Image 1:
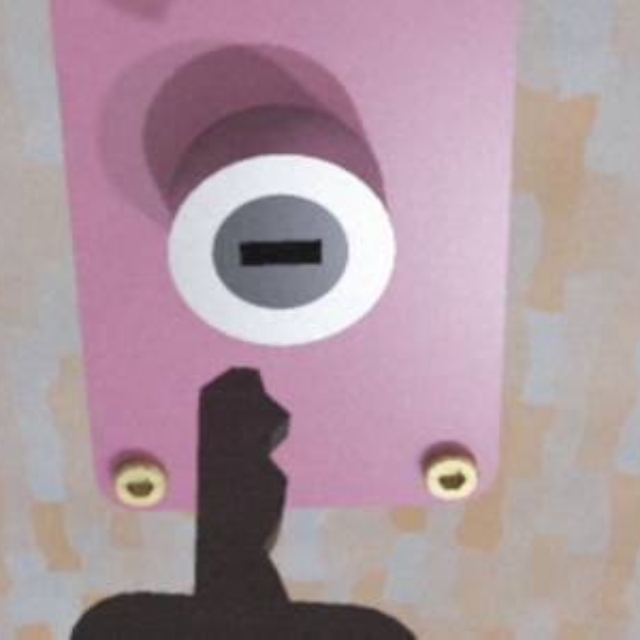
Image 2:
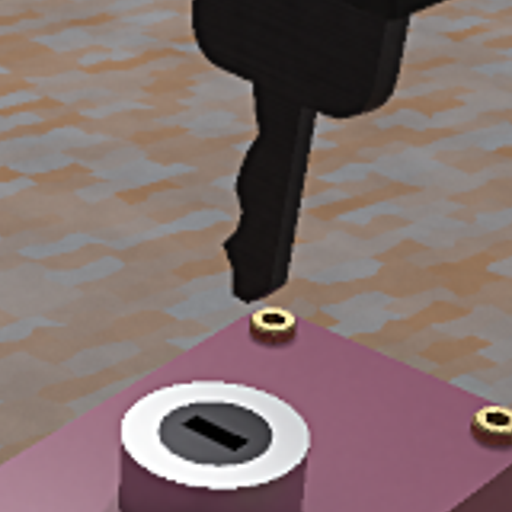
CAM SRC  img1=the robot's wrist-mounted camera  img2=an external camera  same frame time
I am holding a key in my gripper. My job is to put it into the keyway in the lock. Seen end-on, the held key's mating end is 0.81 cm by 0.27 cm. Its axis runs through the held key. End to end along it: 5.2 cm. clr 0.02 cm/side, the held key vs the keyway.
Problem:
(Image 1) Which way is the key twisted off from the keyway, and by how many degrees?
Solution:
Clockwise, 6.4°

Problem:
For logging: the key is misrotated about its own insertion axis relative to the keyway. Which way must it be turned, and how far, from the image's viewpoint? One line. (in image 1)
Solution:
counterclockwise 6.4 degrees

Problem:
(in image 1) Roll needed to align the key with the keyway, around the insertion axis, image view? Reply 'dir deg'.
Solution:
ccw 6.4

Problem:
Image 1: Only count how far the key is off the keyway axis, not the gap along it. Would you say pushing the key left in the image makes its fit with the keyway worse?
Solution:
Yes

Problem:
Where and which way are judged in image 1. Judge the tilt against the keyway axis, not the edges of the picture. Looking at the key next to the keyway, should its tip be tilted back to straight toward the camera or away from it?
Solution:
Its tip should be tilted back away from the camera.

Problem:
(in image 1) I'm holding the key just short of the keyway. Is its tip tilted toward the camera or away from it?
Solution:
Toward the camera.

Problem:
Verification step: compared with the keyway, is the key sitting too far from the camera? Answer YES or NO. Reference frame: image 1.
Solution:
NO
